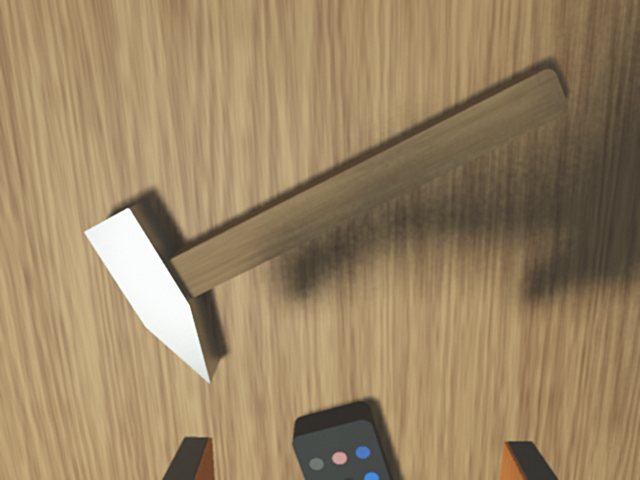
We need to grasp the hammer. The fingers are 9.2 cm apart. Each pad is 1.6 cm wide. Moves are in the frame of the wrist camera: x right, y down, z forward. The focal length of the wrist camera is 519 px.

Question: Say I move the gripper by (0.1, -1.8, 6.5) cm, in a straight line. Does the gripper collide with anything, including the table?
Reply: No

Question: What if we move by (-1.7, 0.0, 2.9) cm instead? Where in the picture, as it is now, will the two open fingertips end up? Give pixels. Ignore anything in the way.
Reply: (183, 426) and (428, 429)

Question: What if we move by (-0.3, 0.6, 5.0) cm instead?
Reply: (232, 421) and (453, 424)
